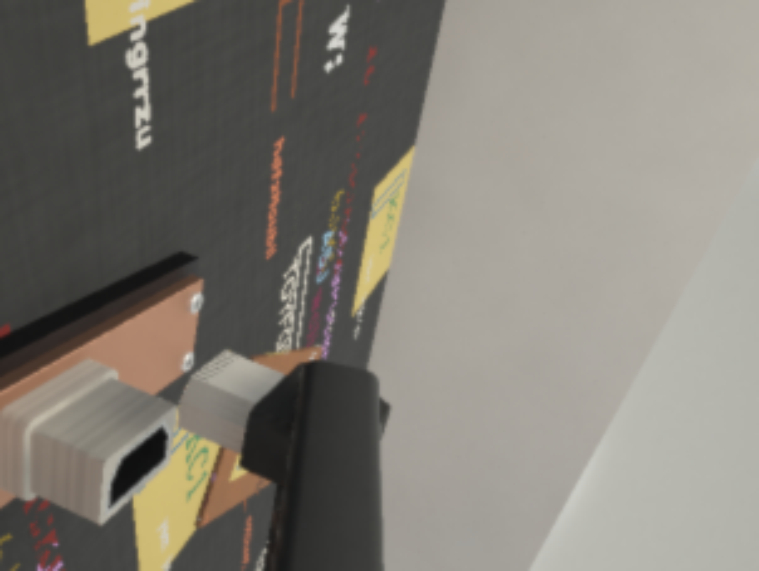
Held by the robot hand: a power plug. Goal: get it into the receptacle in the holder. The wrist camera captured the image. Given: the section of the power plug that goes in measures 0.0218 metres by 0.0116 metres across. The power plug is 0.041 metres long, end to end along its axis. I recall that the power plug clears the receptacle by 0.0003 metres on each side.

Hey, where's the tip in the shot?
[204, 384]
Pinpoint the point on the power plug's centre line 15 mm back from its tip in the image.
[263, 408]
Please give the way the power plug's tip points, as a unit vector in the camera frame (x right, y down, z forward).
[-0.91, -0.37, 0.17]
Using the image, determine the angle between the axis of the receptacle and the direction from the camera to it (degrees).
67
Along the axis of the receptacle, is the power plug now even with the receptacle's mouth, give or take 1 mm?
no
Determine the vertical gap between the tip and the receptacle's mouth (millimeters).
6.4
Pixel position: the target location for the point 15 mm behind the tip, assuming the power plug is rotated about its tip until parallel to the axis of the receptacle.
[263, 408]
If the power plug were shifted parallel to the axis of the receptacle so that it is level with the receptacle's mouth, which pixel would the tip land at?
[180, 374]
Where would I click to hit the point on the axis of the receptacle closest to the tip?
[164, 473]
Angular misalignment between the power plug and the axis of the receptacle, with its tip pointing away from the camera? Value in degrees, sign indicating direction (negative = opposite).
0
